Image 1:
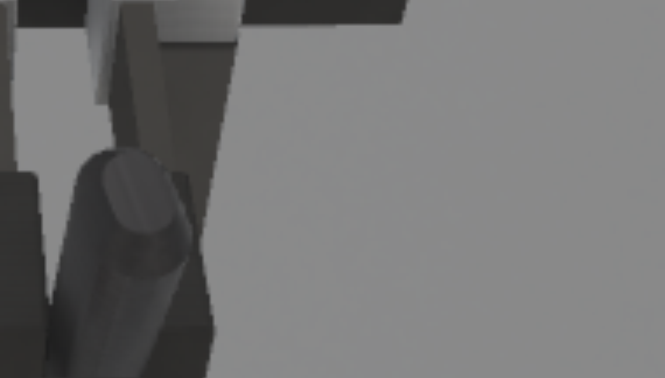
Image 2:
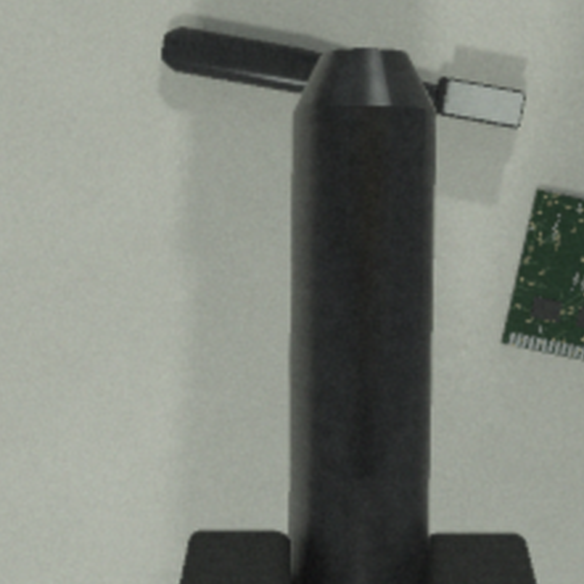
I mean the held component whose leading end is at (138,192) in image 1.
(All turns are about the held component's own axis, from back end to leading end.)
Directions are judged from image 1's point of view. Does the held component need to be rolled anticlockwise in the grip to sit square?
No
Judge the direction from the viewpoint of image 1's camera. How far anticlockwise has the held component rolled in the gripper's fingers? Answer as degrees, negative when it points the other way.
16
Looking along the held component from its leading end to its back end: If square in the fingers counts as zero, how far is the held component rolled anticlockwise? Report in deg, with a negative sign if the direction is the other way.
16
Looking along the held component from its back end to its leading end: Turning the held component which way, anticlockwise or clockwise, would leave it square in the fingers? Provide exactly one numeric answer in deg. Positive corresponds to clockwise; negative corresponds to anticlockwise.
-16
